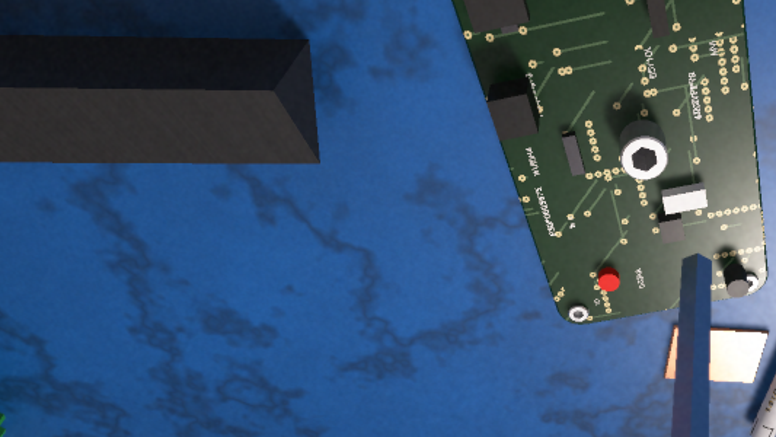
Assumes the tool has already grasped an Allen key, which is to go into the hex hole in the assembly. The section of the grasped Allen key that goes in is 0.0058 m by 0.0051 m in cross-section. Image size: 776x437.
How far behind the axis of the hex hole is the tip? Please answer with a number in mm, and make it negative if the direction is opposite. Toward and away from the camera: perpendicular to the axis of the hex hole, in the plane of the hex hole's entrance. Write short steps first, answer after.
Tip at [696, 265], hex hole at [644, 159]
Gap along the axis ≈ 43.1 mm
Pushed straight in, it lands at [674, 145]
Its miss has a component of 9.1 px toward the viewer
Scale that way ≈ 4.27 px/mm
Offset = 9.1 / 4.27 = 2.1 mm
Answer: -2.1

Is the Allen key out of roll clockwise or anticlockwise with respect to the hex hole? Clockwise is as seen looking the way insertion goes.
clockwise

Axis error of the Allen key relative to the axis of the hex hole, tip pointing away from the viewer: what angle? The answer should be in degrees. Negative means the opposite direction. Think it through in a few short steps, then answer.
If it were straight, the Allen key would be seen about 37° from end-on
It's seen about 38° from end-on
Its tail end leans 38 - 37 = 1° away from the viewer, so its tip points toward the viewer
Answer: -1

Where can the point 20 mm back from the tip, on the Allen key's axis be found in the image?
[693, 347]

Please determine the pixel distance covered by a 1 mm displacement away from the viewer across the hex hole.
4.2
